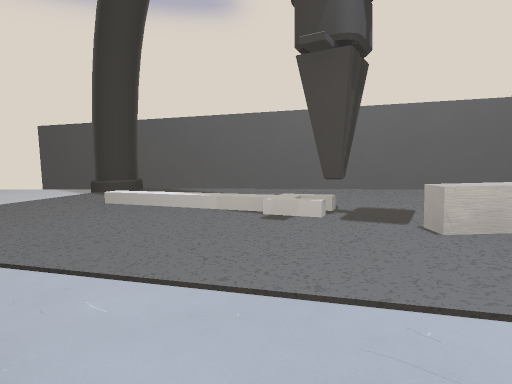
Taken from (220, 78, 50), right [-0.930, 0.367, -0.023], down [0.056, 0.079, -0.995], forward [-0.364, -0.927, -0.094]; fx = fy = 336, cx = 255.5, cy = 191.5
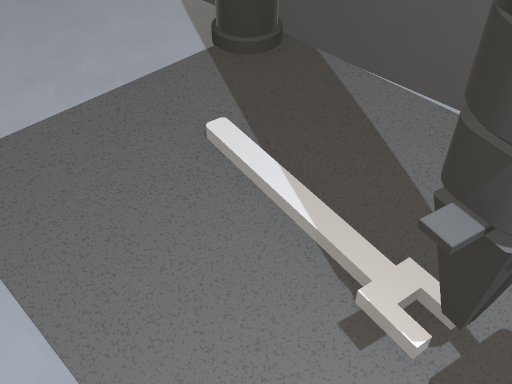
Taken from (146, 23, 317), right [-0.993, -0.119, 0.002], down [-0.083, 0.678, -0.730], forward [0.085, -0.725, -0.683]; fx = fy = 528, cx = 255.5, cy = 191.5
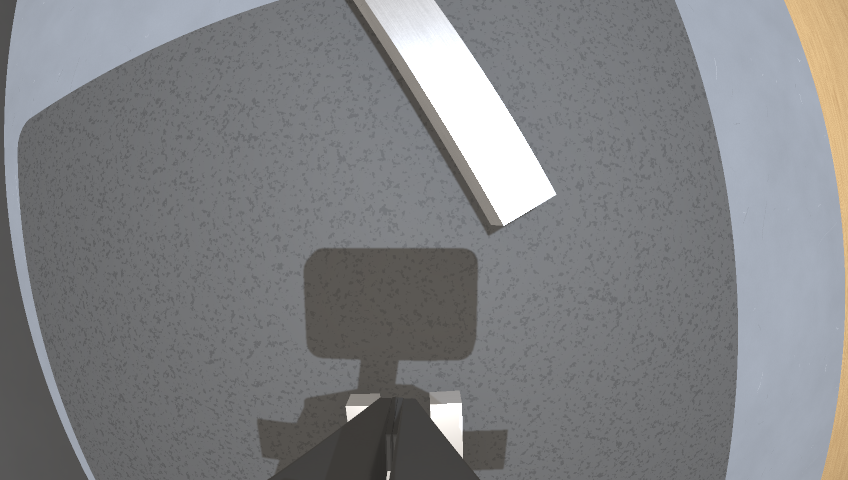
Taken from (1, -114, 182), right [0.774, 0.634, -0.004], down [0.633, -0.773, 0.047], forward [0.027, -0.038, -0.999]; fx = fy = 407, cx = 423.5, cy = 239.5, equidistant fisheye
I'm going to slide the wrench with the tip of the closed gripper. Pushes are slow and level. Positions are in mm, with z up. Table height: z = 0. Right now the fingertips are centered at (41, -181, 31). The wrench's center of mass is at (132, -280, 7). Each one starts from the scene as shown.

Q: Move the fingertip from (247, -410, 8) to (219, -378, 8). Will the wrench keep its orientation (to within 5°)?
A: Yes

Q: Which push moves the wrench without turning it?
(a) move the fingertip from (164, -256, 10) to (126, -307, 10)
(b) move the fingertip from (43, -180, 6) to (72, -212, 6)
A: (b)

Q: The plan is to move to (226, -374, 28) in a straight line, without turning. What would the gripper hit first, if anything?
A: Nothing

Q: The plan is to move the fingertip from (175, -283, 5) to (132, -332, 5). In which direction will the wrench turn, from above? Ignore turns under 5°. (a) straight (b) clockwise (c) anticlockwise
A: b

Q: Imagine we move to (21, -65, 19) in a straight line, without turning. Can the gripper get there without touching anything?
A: No.

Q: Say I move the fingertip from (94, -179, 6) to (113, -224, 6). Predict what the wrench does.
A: It slides along with almost no turn.

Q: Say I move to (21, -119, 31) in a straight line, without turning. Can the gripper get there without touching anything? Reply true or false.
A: true

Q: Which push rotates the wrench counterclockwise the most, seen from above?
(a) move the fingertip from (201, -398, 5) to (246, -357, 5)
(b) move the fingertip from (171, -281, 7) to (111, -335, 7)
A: (a)
